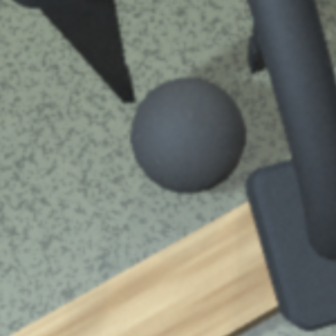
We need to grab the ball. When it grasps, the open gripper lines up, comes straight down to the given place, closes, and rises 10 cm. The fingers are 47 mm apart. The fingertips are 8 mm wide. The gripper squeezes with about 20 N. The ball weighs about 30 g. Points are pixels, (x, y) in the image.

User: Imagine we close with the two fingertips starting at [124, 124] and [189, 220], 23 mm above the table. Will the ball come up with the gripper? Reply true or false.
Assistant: false
